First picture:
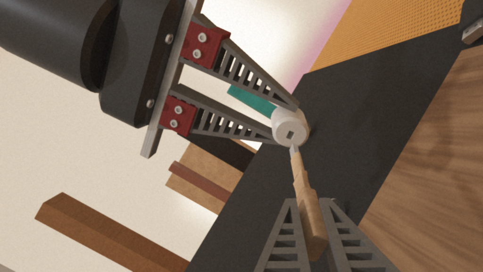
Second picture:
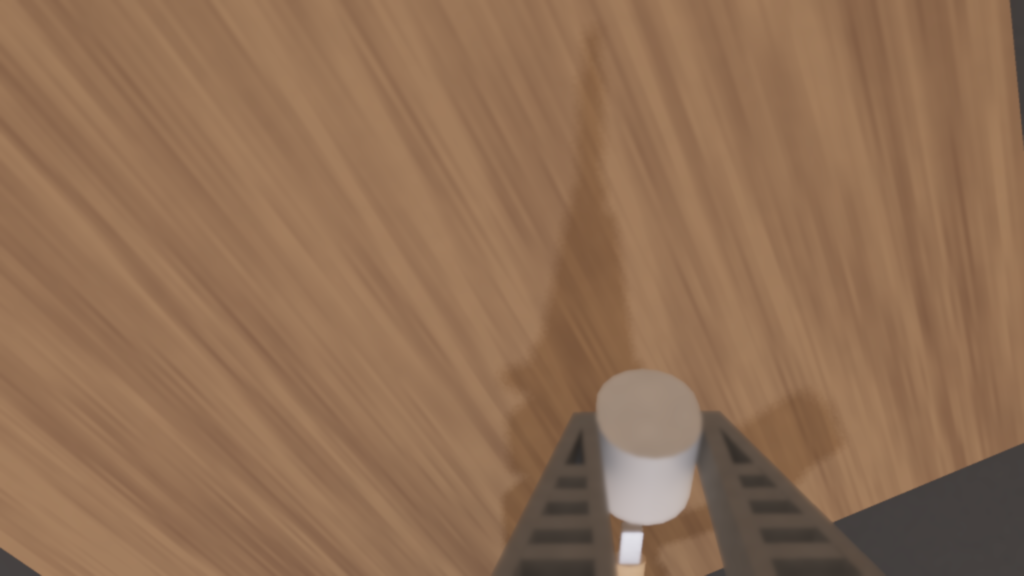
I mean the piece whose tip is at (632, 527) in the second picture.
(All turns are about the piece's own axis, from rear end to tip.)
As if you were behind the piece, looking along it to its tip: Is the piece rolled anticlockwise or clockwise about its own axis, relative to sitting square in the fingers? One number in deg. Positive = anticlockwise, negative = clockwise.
-23.2
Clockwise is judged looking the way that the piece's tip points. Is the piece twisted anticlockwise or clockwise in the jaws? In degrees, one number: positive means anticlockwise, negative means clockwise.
-23.2
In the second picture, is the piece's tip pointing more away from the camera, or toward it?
Toward
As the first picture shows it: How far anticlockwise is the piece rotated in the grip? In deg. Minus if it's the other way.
-23.2
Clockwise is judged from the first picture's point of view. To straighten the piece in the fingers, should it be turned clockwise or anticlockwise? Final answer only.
Anticlockwise
